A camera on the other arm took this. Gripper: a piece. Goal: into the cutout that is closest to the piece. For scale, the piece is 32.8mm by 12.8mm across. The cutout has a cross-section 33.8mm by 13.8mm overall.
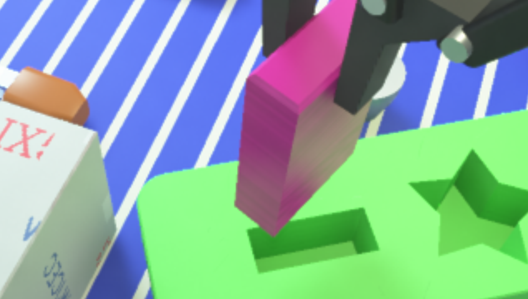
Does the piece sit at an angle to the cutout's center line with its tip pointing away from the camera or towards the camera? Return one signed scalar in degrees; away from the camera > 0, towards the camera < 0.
3
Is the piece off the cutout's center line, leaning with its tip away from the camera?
Yes
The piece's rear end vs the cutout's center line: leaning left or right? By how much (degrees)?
Right, 1°
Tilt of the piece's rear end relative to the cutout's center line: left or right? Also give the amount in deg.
Right, 1°
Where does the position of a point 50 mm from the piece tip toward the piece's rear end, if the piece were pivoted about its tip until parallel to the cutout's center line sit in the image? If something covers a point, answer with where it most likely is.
(319, 47)
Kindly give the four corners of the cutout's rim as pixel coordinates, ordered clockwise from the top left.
(246, 229), (363, 207), (380, 250), (258, 273)
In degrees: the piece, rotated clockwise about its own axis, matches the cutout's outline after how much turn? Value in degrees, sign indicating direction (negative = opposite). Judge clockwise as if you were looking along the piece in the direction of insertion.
36
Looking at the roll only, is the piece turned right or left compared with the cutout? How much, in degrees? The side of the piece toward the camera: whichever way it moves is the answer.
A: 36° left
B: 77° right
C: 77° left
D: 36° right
D
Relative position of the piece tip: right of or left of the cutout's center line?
Left
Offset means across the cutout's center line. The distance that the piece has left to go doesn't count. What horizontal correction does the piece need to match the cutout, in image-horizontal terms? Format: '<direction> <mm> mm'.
right 7.8 mm
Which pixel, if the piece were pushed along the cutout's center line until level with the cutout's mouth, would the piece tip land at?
(288, 216)
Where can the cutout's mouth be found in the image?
(312, 239)
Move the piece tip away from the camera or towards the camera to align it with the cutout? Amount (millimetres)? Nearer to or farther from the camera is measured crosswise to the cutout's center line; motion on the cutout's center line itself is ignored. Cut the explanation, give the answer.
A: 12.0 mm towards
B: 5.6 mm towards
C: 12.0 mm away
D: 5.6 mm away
B
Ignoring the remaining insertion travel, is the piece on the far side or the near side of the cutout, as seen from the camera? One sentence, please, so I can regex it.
It is on the far side.
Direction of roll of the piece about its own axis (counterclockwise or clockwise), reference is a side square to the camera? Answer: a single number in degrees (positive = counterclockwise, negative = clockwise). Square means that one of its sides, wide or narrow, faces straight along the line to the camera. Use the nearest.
-28
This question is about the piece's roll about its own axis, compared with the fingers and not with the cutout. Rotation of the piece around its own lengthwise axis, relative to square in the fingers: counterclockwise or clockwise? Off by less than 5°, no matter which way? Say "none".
none
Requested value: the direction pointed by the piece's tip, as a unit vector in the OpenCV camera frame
[-0.02, 0.49, 0.87]
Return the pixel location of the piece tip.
(294, 181)
